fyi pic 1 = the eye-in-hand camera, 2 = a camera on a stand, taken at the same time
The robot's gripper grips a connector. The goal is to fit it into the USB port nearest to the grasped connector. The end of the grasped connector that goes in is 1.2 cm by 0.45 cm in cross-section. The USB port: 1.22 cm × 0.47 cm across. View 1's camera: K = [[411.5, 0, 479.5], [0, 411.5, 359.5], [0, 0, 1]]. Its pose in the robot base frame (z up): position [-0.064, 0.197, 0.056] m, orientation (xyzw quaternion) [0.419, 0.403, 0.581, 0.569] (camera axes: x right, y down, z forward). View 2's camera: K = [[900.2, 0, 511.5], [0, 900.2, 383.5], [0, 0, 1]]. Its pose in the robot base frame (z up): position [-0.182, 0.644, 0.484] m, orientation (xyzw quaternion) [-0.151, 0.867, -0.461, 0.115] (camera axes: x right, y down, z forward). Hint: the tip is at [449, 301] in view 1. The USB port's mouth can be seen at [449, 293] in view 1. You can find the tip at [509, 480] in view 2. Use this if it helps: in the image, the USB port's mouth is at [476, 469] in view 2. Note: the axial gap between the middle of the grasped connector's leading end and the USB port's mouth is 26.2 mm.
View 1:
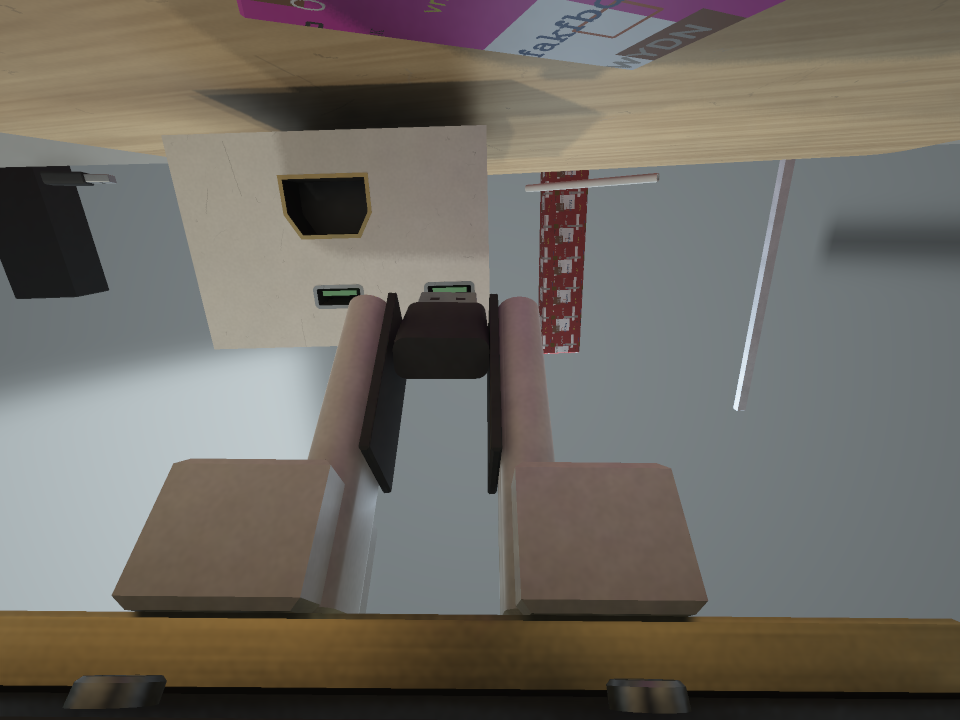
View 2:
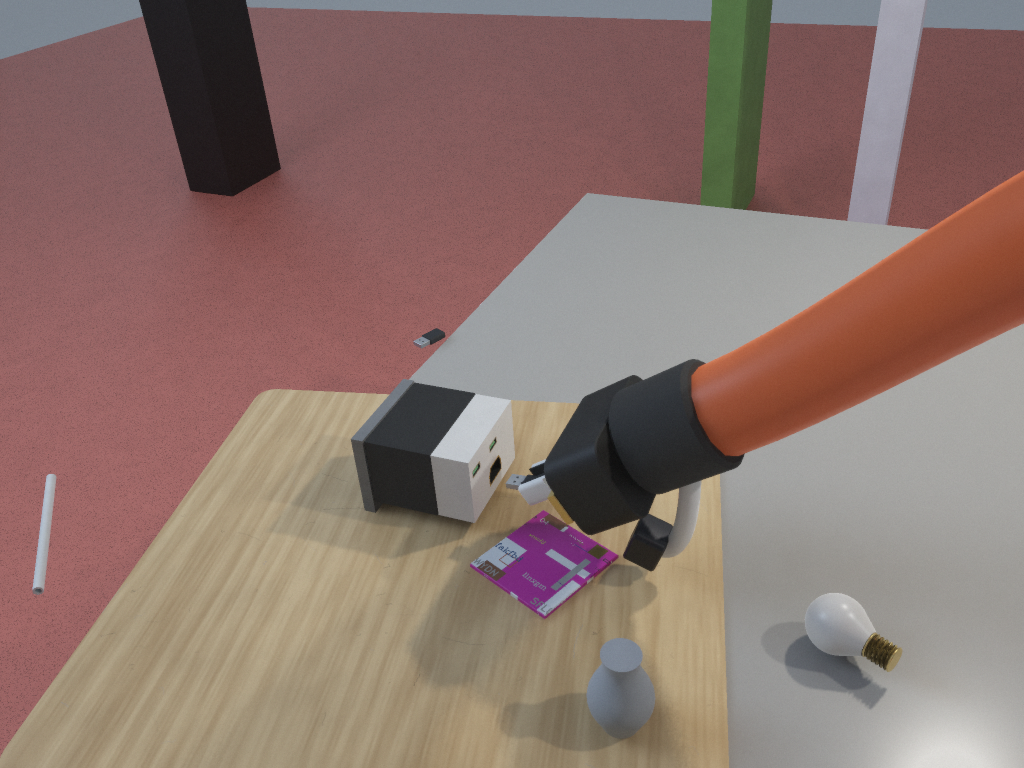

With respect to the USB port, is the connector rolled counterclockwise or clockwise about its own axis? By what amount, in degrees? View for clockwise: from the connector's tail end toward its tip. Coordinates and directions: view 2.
2 degrees clockwise
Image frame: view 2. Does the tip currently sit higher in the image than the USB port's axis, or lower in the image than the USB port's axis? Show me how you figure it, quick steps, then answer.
Tip at [509, 480], USB port at [476, 469]
Gap along the axis ≈ 26.2 mm
Pushed straight in, it lands at [475, 473]
Its miss has a component of 4.4 px down in the image
Scale that way ≈ 1.39 px/mm
Offset = 4.4 / 1.39 = 3.2 mm
Answer: Lower
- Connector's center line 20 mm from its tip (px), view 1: [444, 333]
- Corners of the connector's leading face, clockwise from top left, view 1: [421, 291], [476, 292], [476, 311], [422, 311]
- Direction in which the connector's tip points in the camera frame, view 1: [-0.03, -0.40, 0.91]
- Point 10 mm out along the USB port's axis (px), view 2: [489, 472]
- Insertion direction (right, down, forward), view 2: [-0.93, -0.16, 0.34]
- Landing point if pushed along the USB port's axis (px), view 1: [455, 284]
